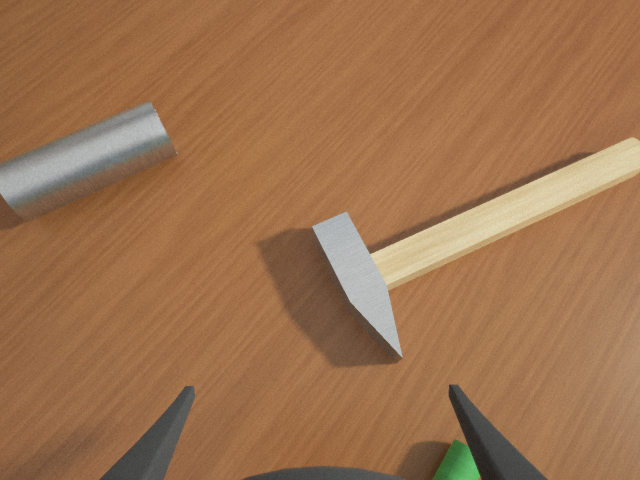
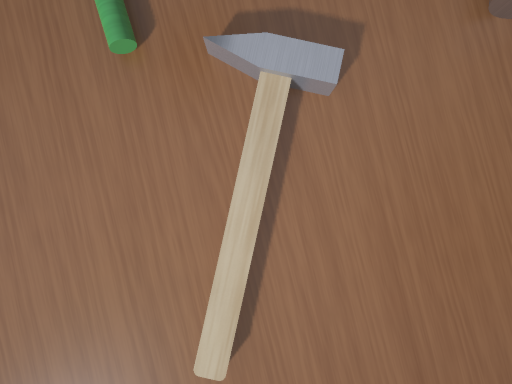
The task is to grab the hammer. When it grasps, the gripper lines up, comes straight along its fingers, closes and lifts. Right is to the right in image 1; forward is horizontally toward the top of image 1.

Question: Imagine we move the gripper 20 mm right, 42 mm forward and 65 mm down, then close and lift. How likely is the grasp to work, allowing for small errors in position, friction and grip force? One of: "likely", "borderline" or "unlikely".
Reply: unlikely
